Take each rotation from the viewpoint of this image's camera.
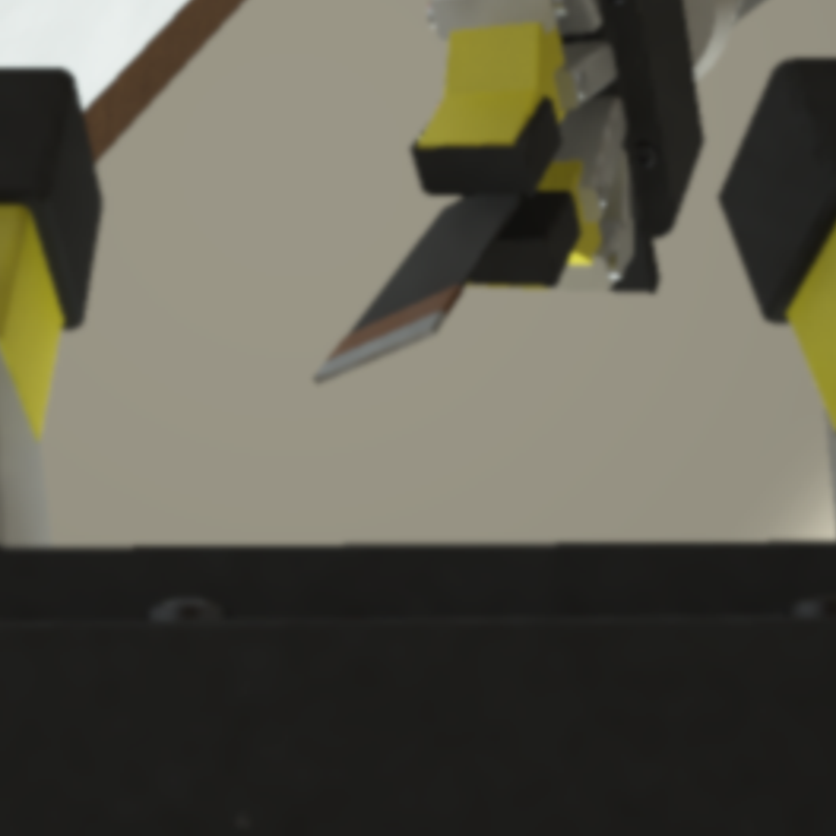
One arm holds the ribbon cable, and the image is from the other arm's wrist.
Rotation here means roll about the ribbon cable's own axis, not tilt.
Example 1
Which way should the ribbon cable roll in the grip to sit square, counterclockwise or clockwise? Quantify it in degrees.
27.2° clockwise

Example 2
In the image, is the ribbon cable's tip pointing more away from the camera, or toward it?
Toward

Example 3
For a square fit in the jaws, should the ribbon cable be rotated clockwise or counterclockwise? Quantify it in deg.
27.2° clockwise
